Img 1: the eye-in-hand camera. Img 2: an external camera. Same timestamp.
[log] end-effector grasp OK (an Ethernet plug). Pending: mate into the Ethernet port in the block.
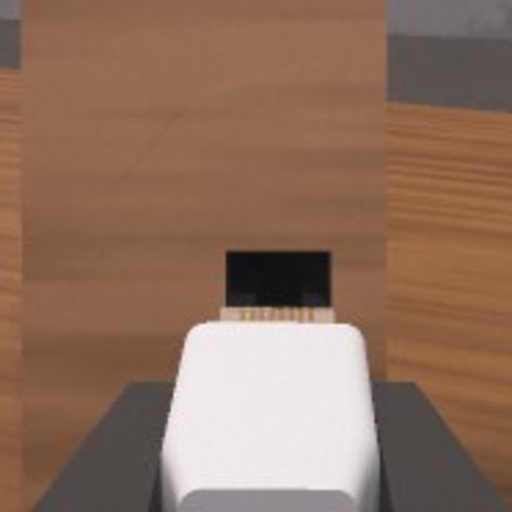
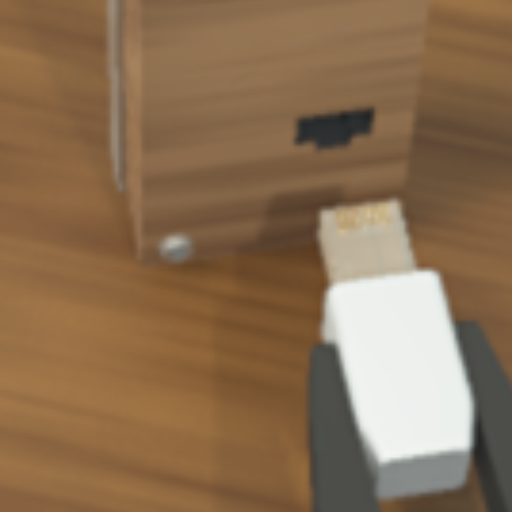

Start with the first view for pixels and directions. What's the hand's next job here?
It's lined up and straight, so guide it straight in.
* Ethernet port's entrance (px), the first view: (278, 282)
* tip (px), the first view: (277, 338)
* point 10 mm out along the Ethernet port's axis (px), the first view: (277, 313)
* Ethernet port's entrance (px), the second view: (334, 126)
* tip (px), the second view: (358, 217)
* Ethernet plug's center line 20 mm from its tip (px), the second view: (386, 331)
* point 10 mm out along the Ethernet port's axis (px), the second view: (348, 179)
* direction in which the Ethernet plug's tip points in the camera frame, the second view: [-0.19, -0.76, 0.62]
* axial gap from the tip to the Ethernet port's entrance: 16.8 mm
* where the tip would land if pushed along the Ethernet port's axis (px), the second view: (334, 126)
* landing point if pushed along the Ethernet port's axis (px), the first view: (278, 283)
